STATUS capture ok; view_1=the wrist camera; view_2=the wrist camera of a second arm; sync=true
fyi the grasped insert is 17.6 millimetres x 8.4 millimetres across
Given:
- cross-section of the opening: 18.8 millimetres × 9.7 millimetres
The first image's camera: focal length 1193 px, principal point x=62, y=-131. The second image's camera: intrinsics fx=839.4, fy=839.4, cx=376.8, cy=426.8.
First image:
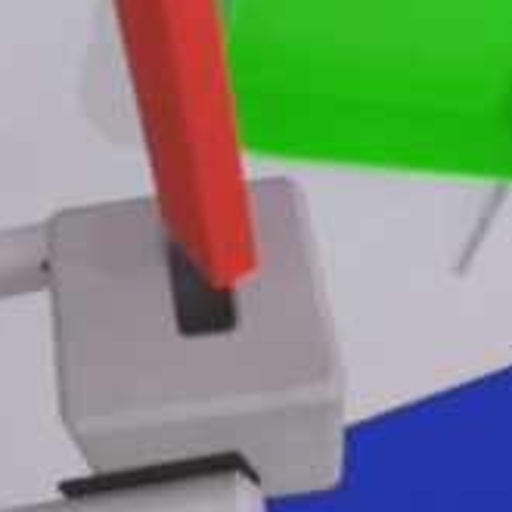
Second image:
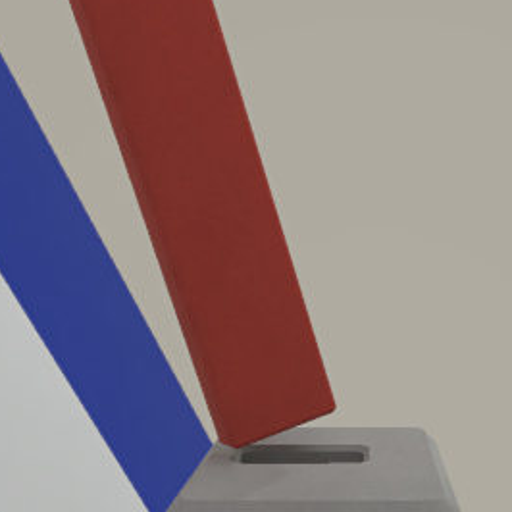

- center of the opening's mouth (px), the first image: x=198, y=273
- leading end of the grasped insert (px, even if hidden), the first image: x=209, y=243
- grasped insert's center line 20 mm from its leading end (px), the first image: x=193, y=160
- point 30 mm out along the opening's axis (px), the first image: x=181, y=197
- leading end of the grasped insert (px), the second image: x=279, y=428
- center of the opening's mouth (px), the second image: x=301, y=453
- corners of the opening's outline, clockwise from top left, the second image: x=243, y=445, x=363, y=445, x=363, y=461, x=234, y=461
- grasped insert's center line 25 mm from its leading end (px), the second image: x=227, y=268
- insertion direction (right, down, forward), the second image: [0.00, 0.98, 0.22]
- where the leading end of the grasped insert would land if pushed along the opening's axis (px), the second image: x=279, y=449
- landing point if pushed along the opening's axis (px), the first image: x=210, y=251
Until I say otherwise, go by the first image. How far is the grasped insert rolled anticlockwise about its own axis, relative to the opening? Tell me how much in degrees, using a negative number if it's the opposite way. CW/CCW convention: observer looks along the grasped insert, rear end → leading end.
25
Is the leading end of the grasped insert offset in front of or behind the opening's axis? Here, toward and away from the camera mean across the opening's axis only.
behind
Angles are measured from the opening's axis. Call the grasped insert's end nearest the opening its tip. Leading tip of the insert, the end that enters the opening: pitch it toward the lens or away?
Away
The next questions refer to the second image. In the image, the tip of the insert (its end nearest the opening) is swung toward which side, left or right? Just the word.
right
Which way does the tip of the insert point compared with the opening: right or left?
Right
